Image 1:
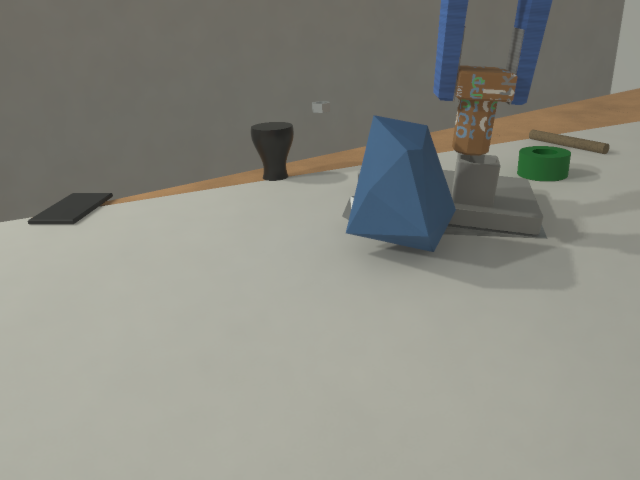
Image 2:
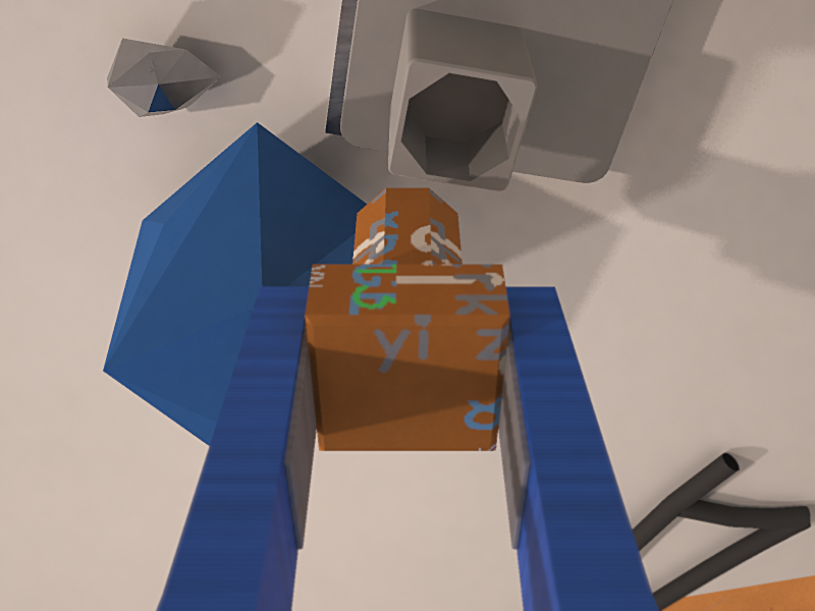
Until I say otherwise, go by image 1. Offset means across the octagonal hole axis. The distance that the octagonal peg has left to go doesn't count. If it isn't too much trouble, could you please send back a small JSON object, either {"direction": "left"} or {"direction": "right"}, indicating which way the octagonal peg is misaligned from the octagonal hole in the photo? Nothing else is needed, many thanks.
{"direction": "left"}

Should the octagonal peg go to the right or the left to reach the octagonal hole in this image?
The right

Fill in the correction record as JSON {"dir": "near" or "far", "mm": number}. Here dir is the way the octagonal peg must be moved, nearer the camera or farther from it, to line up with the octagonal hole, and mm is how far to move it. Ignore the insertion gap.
{"dir": "far", "mm": 16.2}
